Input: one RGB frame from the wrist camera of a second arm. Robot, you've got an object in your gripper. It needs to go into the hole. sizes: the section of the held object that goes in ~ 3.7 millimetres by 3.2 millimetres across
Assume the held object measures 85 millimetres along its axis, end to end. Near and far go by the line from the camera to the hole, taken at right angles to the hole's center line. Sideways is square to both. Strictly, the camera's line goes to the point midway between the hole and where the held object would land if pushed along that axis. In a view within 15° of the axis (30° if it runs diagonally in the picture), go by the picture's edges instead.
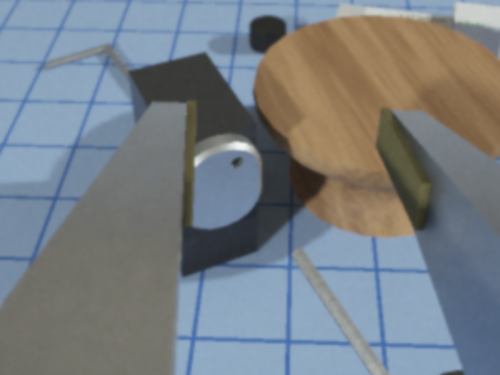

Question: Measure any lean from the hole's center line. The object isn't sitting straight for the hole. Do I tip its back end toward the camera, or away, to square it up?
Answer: Toward
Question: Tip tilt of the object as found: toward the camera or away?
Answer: As found, the tip is tilted 9° toward the camera.
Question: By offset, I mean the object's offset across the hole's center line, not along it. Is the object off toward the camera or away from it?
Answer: toward
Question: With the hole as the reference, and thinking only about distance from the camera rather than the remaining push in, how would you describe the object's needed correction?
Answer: Further from the camera
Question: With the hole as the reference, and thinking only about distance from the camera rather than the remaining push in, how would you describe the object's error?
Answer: Closer to the camera than the target
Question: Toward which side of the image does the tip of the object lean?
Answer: Left
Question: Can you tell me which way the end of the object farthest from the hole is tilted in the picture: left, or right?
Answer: Right
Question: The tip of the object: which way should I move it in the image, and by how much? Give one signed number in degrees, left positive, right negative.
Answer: -2°
